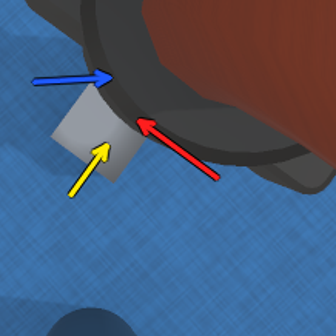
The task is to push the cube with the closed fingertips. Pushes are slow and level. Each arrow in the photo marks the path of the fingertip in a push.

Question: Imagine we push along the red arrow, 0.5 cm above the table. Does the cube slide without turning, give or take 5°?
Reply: No
